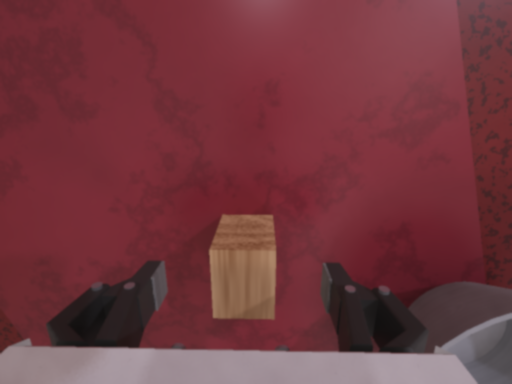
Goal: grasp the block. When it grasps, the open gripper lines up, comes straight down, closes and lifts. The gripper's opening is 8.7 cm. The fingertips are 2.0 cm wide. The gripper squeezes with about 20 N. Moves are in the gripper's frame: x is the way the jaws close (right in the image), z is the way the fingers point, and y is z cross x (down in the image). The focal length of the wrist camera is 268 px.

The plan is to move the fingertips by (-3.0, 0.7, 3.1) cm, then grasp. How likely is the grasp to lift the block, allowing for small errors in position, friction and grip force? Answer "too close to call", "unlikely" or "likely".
unlikely

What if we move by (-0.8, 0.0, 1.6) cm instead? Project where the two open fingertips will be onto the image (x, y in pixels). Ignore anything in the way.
(161, 260) and (302, 262)

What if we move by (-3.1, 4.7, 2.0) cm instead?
(138, 316) and (264, 318)

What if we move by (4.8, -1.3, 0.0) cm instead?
(251, 256) and (413, 258)

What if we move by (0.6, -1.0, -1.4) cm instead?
(167, 275) and (341, 277)

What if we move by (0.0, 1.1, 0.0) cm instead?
(168, 293) and (319, 295)

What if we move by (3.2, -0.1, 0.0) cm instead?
(222, 275) and (378, 277)
